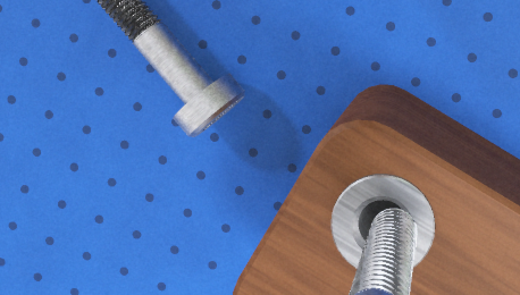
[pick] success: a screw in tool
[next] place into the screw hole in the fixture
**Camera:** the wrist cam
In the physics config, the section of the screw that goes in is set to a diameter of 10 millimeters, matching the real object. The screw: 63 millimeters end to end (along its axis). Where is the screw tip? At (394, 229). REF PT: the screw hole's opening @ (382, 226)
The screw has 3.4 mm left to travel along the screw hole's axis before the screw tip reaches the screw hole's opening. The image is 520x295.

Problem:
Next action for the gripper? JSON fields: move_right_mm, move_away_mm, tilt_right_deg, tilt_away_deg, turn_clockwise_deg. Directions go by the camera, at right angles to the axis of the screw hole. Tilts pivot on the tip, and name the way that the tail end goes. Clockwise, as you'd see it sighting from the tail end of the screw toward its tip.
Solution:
{"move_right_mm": -2.6, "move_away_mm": 1.5, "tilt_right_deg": 0, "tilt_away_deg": 0, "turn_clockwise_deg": 0}
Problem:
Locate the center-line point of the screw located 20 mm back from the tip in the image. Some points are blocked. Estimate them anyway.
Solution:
(383, 277)
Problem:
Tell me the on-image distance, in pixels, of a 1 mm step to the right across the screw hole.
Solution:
4.7
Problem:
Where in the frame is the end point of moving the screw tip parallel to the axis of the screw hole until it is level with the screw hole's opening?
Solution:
(395, 223)
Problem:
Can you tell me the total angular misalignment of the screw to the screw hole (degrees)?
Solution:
0 degrees
